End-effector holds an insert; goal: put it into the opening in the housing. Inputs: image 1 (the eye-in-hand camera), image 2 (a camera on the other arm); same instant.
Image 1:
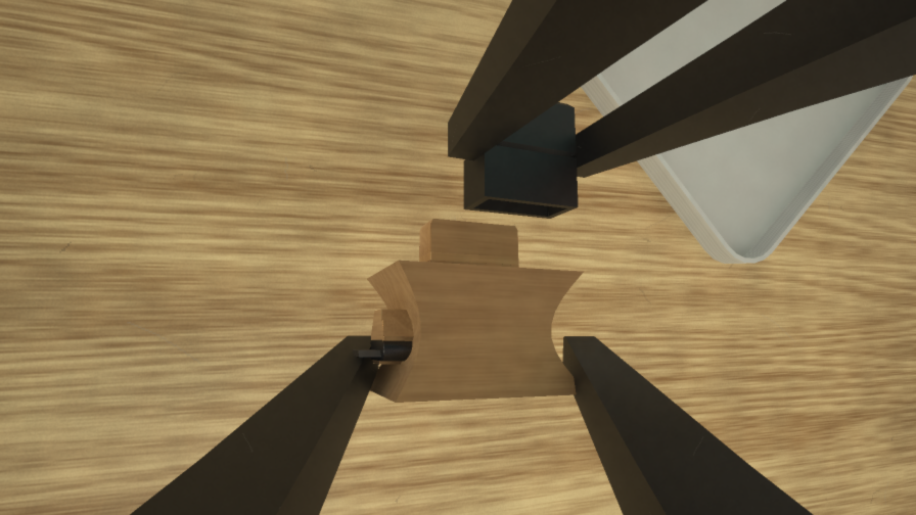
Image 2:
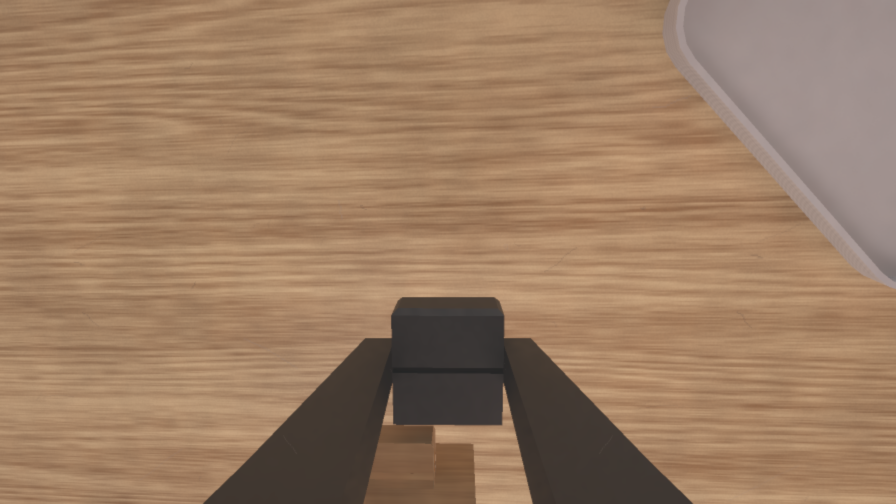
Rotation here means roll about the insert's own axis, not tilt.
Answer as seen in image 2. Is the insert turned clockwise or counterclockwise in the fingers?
counterclockwise
